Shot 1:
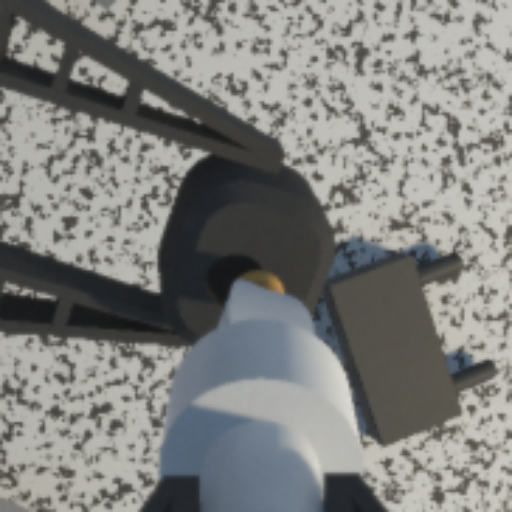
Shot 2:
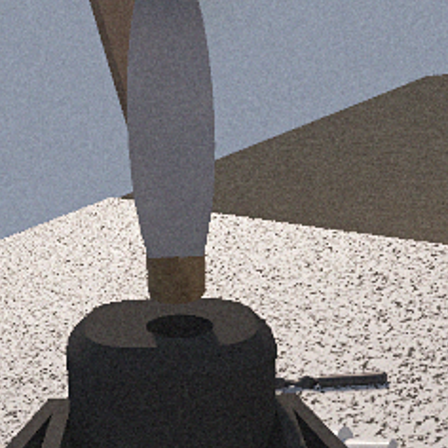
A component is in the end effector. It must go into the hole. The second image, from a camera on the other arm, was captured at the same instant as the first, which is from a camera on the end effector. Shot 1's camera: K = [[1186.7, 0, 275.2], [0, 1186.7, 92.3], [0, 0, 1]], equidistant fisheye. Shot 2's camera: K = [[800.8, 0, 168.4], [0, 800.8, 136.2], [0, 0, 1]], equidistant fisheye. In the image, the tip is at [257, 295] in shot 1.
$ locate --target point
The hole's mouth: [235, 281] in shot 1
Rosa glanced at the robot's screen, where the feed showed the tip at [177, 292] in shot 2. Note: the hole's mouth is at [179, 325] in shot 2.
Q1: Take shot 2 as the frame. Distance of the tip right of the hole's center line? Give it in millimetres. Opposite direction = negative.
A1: 0

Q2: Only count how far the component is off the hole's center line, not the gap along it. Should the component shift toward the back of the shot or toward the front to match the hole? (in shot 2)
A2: Toward the front

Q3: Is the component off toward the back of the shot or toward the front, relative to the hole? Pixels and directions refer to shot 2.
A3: Toward the back

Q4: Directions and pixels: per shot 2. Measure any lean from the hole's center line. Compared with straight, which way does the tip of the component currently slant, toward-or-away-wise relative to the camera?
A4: Away from the camera

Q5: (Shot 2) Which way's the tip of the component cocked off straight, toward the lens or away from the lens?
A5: Away
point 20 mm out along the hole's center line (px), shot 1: [251, 345]
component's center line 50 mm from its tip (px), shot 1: [261, 480]
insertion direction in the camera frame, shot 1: [-0.12, -0.20, 0.97]
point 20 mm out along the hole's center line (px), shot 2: [176, 146]
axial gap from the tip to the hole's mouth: 3 mm
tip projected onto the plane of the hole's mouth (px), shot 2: [177, 317]
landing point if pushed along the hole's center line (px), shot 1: [255, 286]
